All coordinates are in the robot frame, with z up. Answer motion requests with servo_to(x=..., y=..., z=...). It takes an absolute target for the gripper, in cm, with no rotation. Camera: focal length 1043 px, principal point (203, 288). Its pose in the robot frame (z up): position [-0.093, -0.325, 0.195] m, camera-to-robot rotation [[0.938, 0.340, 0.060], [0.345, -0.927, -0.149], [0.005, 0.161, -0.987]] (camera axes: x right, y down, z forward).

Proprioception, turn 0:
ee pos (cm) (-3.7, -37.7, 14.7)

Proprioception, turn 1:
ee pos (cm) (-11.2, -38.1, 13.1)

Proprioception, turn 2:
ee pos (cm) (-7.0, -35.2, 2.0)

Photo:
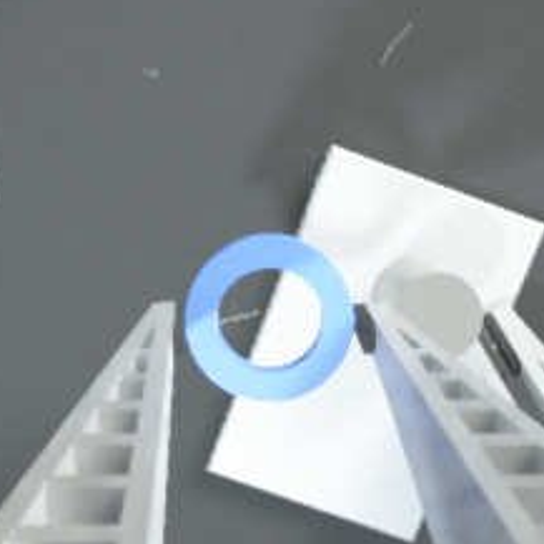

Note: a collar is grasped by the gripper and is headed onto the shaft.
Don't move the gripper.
servo_to(x=-7.0, y=-35.2, z=2.0)

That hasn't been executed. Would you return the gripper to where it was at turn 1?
servo_to(x=-11.2, y=-38.1, z=13.1)
